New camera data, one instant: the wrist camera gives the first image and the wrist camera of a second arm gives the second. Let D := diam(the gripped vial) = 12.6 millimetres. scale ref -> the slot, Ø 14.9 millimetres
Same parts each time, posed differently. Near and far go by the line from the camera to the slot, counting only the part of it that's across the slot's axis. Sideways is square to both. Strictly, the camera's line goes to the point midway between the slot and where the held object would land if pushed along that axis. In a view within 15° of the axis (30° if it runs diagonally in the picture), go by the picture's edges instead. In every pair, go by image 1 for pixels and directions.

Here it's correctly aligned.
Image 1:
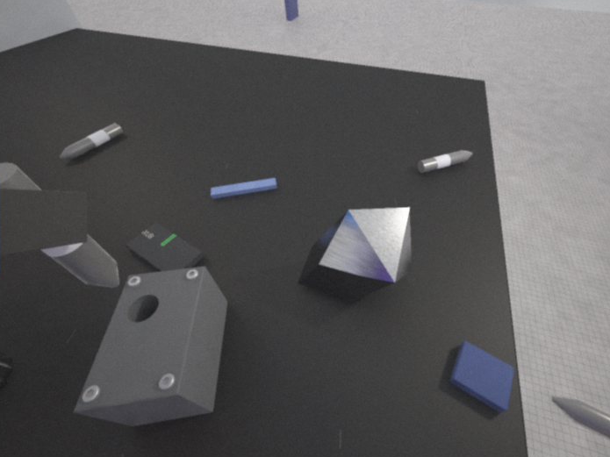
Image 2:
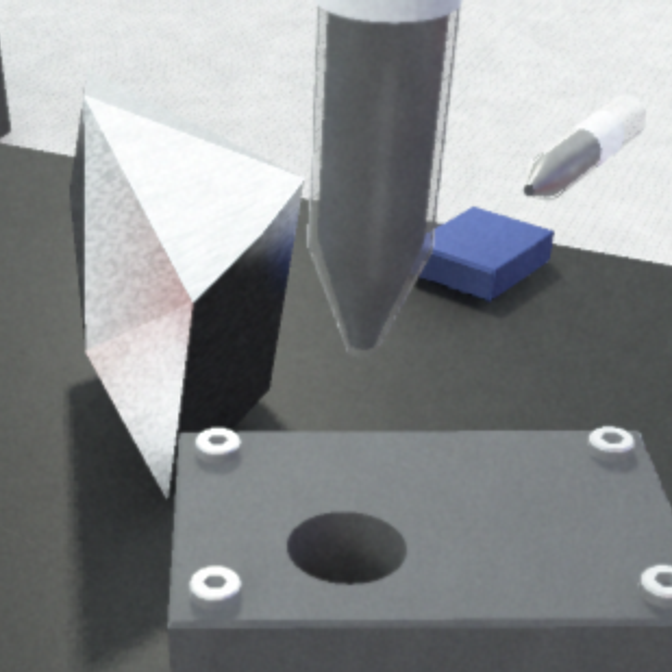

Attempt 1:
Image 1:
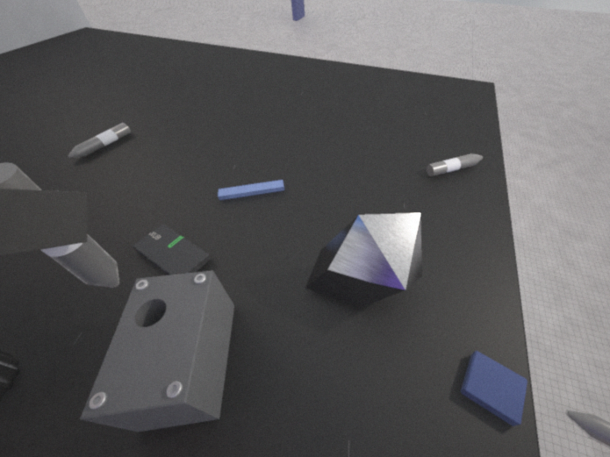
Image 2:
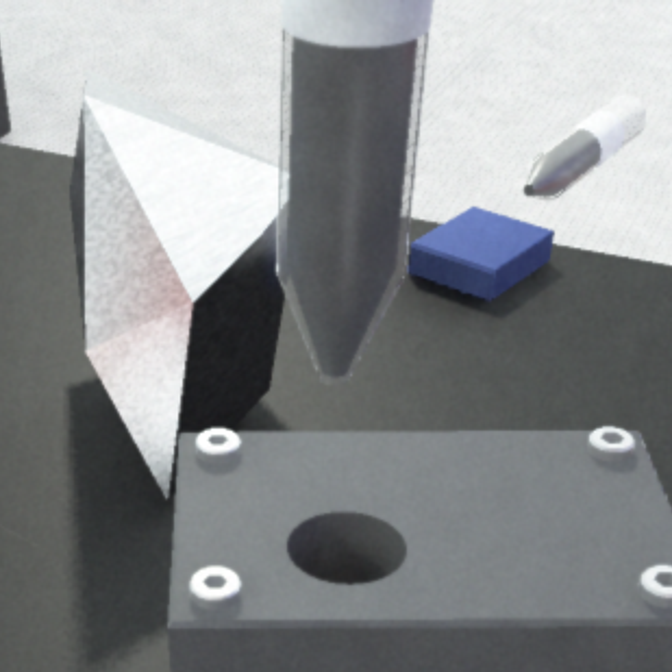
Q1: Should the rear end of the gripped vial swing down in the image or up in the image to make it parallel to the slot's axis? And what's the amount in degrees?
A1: 0.0°

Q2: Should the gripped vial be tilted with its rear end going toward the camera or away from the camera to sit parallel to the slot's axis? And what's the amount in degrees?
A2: 0.0°

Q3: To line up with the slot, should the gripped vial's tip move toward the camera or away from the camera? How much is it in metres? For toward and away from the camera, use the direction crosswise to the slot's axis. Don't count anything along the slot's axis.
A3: Toward, 0.0058 m
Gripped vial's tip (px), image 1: [115, 284]
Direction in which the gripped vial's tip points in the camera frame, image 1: [-0.02, 0.69, 0.72]

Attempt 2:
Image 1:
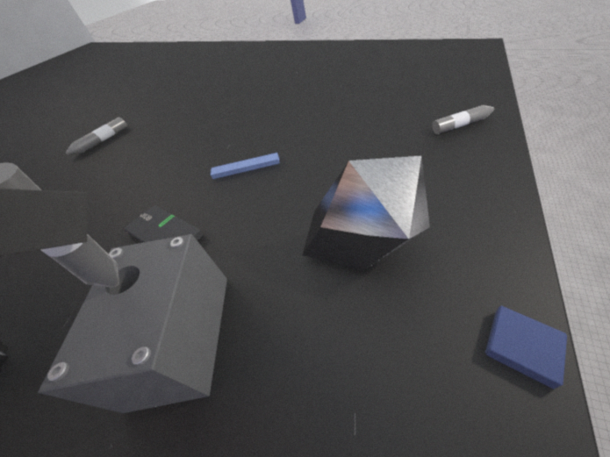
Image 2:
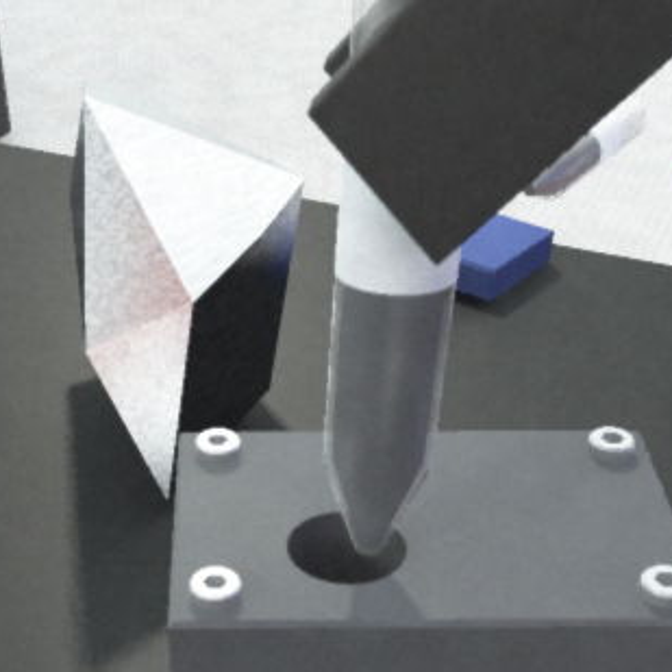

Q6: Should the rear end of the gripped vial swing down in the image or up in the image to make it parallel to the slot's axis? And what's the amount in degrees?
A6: Down, 3.0°

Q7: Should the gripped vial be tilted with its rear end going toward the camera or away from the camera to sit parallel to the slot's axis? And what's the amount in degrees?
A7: Away, 5.6°

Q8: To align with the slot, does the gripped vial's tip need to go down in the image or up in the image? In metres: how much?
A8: Up, 0.0031 m
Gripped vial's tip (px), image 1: [115, 284]
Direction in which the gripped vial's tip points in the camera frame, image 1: [-0.02, 0.69, 0.72]

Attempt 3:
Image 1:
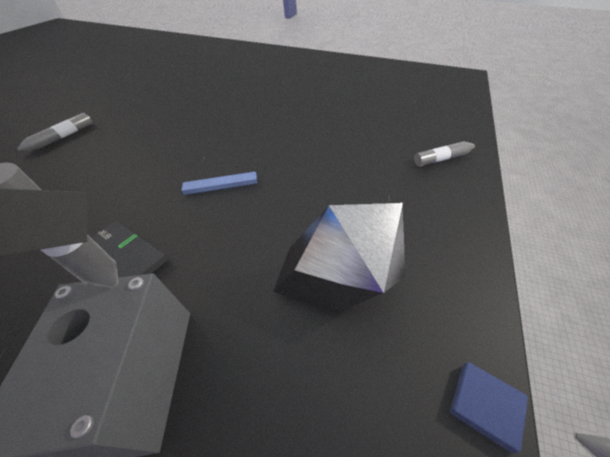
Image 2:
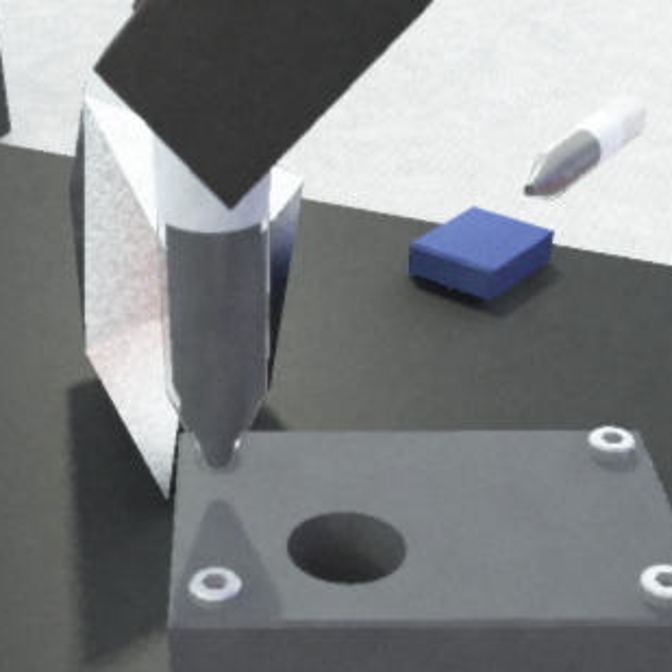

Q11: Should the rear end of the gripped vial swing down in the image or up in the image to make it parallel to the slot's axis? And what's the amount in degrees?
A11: Down, 0.2°

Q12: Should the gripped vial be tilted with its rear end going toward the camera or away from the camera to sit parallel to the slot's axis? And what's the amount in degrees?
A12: Away, 0.4°

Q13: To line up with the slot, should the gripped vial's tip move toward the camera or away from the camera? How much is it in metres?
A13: Away, 0.0015 m

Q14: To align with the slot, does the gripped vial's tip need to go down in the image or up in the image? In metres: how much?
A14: Down, 0.0208 m
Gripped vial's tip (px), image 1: [114, 284]
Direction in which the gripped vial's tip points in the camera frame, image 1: [-0.02, 0.69, 0.72]

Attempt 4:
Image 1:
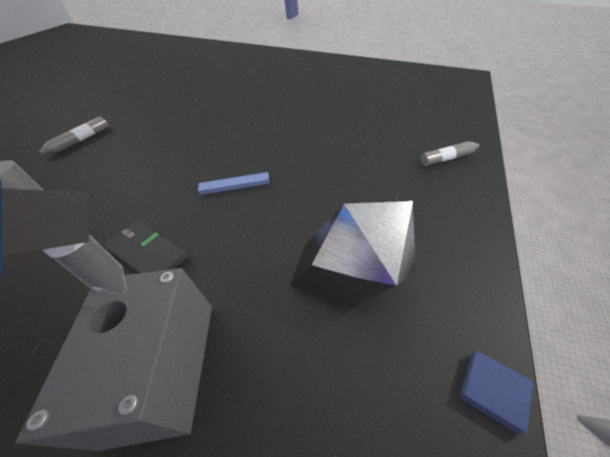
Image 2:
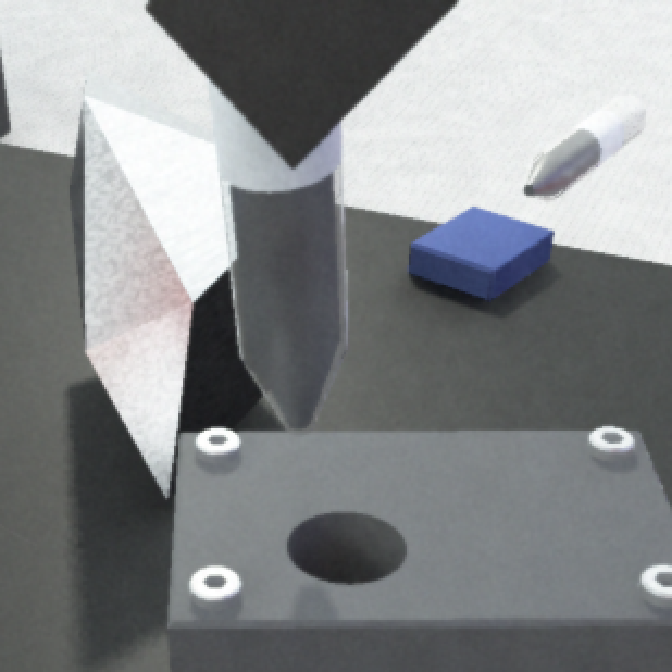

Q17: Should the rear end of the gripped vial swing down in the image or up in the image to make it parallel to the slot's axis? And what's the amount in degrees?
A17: Down, 1.3°

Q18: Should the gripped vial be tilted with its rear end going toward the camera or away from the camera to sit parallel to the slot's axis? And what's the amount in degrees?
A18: Toward, 7.9°

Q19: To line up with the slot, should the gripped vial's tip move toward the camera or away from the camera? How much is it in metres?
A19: Away, 0.0043 m

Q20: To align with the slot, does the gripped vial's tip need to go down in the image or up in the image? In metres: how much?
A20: Down, 0.0105 m
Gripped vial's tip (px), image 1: [123, 291]
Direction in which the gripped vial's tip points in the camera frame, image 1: [0.10, 0.74, 0.66]

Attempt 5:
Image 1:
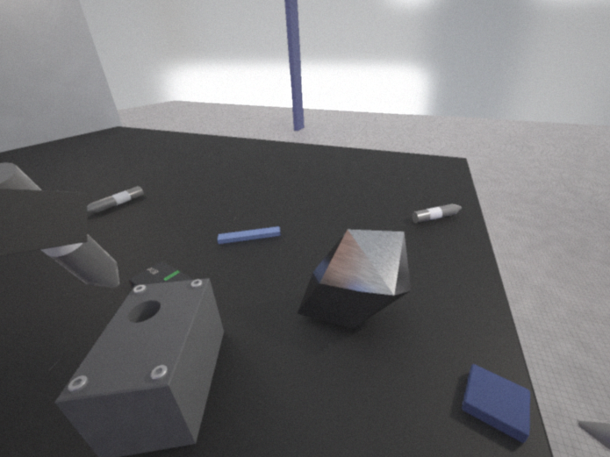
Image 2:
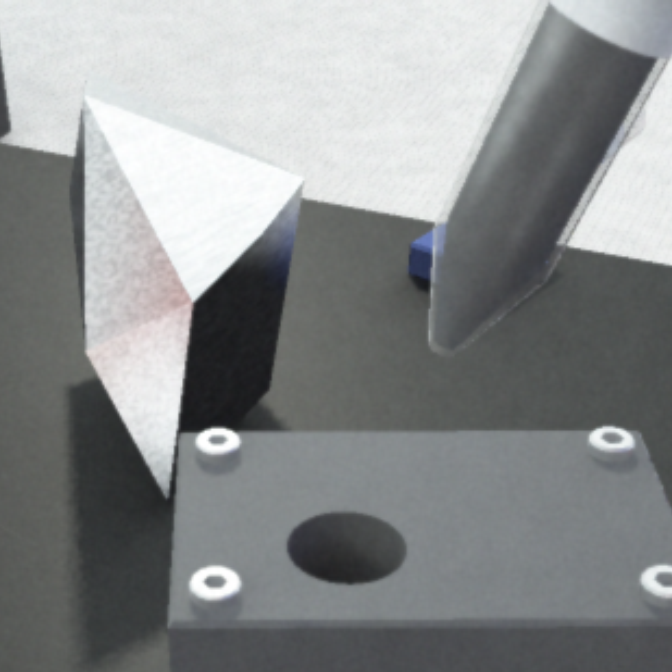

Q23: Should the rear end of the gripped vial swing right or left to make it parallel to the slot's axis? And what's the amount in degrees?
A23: Right, 13.0°

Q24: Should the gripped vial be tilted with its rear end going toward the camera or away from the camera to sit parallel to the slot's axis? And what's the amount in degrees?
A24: Away, 13.9°

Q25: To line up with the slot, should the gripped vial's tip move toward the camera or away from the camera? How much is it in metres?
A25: Away, 0.0061 m

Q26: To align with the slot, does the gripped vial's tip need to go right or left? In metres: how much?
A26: Right, 0.0059 m
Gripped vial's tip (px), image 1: [115, 284]
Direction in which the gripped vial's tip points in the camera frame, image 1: [-0.02, 0.69, 0.72]
